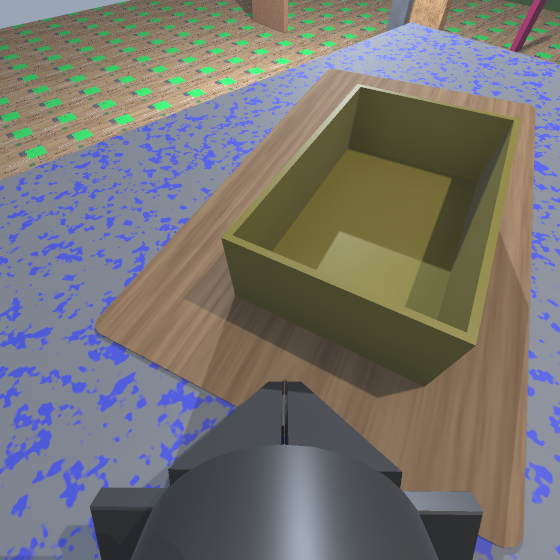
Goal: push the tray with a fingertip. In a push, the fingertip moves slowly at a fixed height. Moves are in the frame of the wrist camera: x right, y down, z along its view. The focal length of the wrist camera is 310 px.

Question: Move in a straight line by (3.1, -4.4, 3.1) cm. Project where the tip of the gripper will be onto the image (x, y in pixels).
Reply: (339, 289)

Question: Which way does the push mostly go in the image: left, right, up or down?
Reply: up

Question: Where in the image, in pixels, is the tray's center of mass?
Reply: (381, 212)

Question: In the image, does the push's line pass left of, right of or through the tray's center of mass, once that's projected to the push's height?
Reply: Through it

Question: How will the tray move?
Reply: It slides along with almost no turn.

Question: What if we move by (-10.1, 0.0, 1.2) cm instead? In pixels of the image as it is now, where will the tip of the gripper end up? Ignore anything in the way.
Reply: (80, 379)

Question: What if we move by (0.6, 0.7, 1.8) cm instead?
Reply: (295, 390)

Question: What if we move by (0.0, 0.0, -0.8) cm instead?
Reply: (285, 395)

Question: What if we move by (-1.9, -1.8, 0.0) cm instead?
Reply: (243, 348)

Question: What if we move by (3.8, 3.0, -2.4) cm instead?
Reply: (386, 492)

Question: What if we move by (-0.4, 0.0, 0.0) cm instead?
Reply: (275, 388)
